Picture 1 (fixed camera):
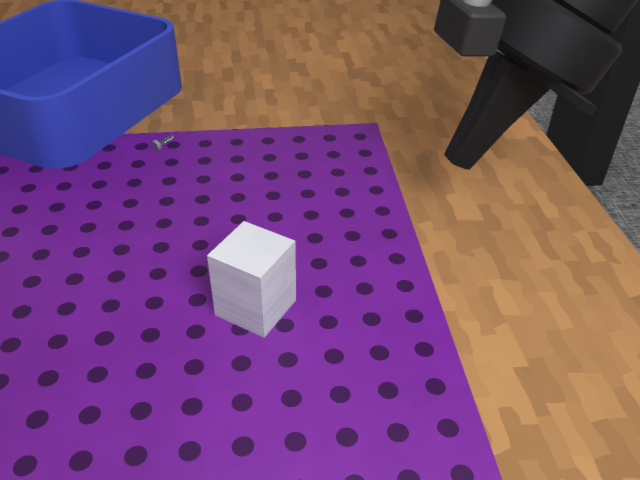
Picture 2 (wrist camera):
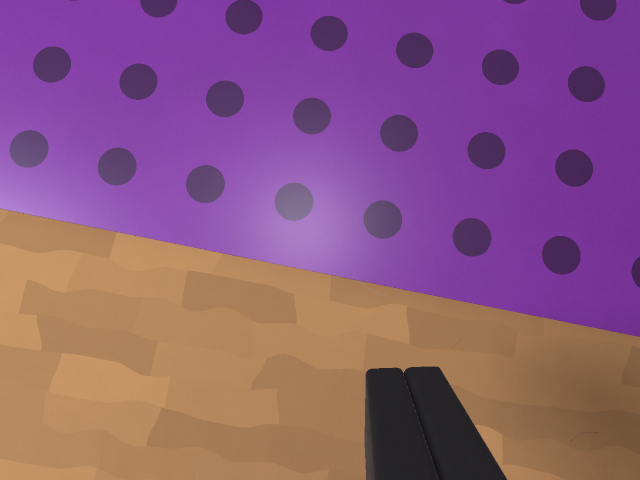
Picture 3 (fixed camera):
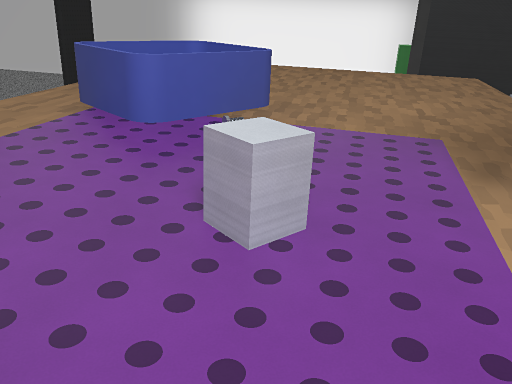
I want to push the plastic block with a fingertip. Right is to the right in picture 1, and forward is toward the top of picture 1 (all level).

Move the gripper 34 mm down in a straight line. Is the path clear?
Yes
